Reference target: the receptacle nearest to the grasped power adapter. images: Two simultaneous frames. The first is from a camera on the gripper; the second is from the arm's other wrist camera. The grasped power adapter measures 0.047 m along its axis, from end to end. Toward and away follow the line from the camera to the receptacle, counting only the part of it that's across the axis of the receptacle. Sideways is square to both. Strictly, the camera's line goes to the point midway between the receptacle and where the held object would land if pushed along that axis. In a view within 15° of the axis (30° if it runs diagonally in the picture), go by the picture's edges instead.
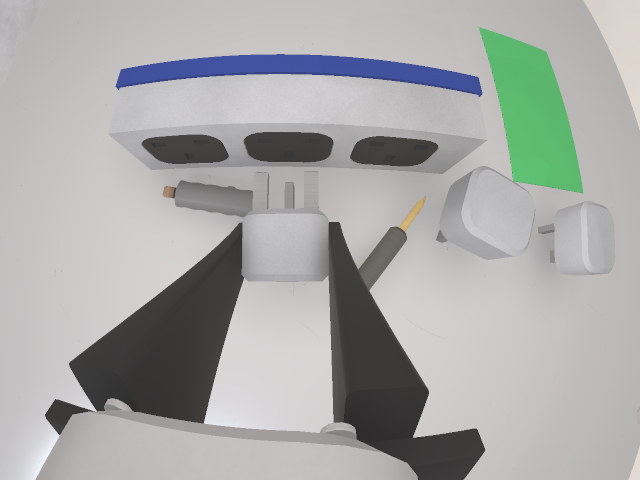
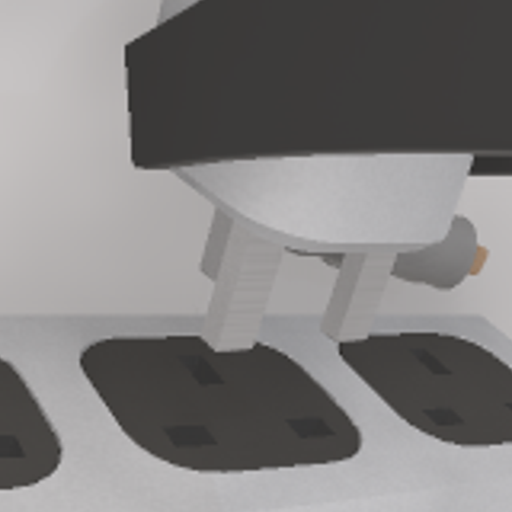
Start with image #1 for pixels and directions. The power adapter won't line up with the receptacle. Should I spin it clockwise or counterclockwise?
Spin it 4° clockwise.

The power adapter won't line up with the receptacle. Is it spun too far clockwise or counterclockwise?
It's spun 4° too far counterclockwise.

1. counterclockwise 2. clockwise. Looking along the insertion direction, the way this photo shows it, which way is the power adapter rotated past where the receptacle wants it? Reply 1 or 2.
1
